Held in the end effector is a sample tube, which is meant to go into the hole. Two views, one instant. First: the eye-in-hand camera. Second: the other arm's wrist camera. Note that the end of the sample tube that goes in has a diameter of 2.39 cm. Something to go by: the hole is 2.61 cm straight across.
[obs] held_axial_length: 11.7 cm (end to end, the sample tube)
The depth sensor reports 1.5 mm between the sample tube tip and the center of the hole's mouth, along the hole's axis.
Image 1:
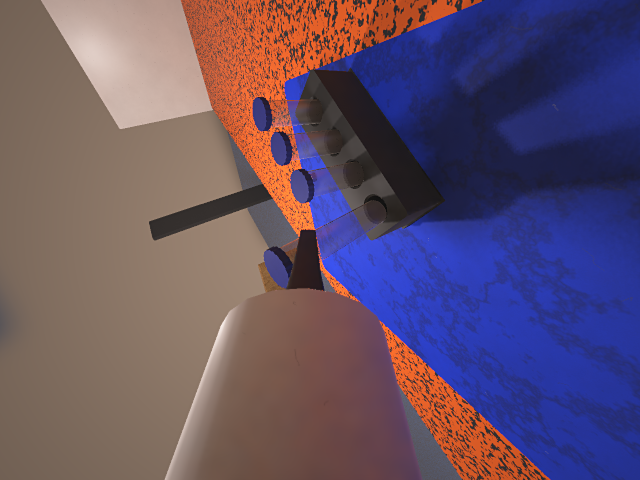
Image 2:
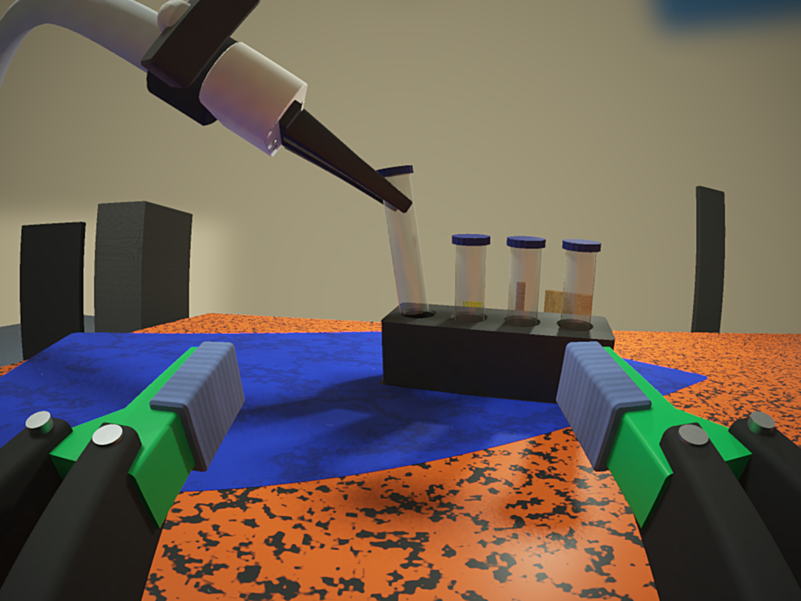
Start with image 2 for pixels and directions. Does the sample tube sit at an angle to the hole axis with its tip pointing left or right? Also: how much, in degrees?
7° right
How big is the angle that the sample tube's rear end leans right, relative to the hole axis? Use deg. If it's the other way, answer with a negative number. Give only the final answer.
-7
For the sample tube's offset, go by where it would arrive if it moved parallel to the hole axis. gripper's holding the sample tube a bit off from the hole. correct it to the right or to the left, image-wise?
to the right
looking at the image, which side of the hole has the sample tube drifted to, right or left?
left
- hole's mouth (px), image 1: (374, 209)
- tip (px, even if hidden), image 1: (376, 211)
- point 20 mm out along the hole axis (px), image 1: (360, 214)
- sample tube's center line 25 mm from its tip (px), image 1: (359, 221)
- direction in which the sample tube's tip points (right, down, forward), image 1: [0.73, -0.38, 0.57]
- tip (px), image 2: (414, 311)
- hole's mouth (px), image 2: (418, 312)
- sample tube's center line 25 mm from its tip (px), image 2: (410, 281)
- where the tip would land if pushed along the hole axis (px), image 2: (414, 313)
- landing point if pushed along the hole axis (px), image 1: (377, 211)
